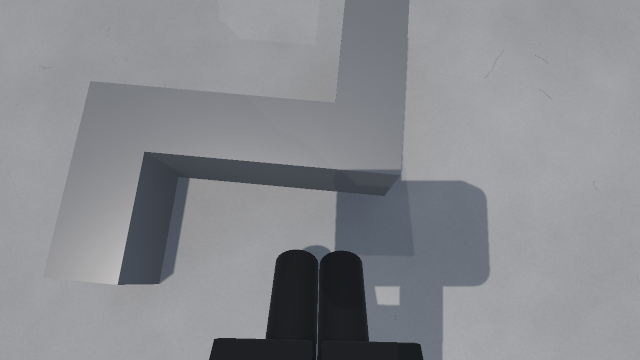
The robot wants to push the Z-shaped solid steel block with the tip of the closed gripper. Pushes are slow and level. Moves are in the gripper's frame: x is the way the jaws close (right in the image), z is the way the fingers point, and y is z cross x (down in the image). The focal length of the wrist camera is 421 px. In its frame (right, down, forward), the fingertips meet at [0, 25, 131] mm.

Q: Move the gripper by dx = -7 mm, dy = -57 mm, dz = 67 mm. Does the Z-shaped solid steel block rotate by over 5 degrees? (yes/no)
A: yes
